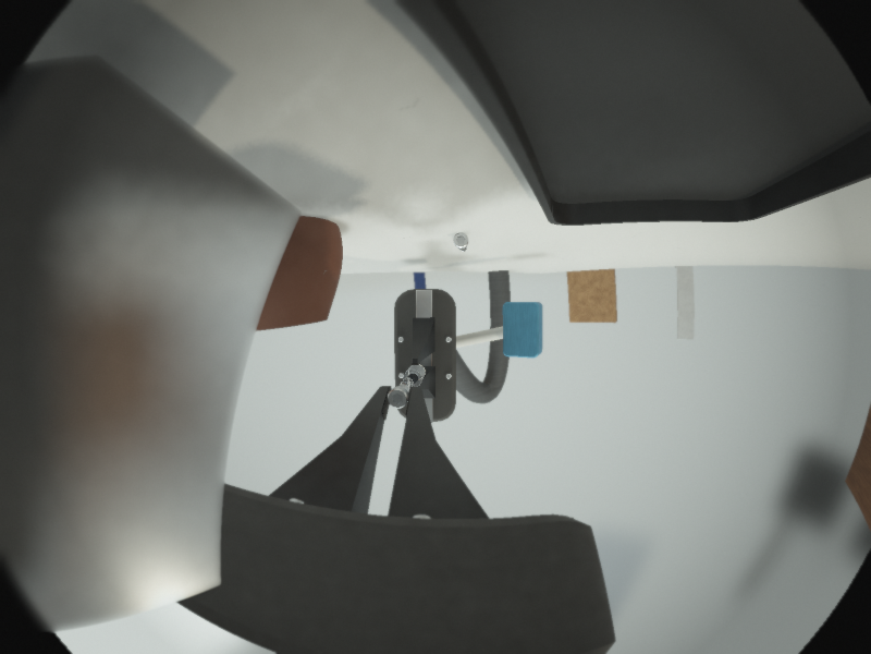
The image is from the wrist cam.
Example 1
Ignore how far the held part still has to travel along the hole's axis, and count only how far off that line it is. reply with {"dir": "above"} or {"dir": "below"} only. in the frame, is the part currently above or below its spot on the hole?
{"dir": "above"}
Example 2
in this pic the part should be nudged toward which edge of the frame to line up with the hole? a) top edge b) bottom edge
b
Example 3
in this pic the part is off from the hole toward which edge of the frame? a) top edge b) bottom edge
a
